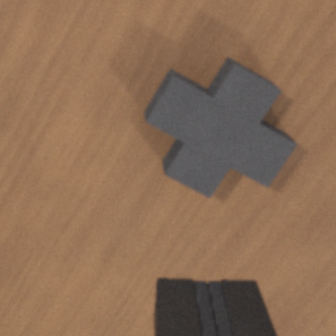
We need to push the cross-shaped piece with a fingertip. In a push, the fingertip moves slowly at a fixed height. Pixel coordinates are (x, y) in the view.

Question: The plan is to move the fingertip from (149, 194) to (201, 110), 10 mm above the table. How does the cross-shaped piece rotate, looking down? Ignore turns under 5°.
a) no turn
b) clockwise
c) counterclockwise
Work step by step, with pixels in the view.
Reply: In the view, it goes mostly up.
The center of mass is at (218, 127).
The push's line passes left of the center of mass.
Pushing up, left of the center of mass, turns it clockwise.
Answer: b
